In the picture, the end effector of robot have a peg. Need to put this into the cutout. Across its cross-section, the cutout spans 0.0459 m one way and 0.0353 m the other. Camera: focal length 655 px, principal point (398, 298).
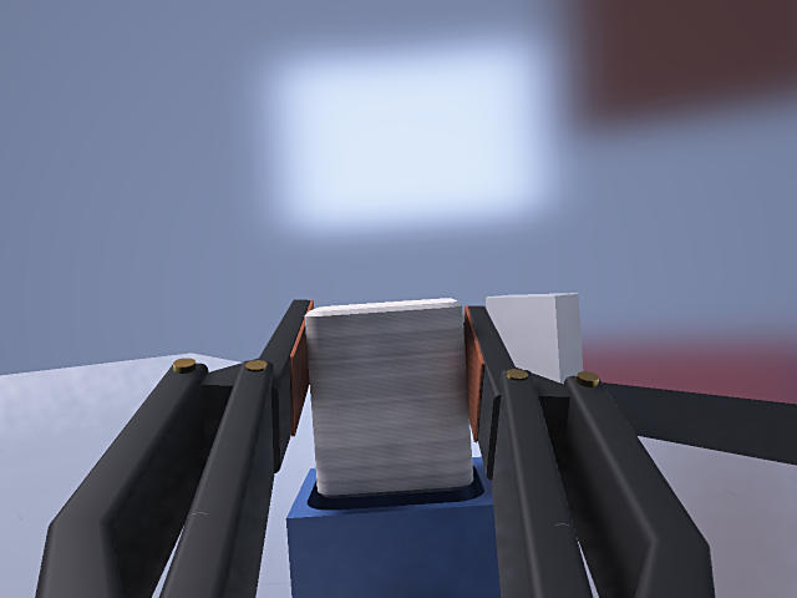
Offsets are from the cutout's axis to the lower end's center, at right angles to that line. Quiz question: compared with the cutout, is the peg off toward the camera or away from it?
Away from it
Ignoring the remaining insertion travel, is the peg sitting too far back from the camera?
Yes.
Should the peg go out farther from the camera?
No
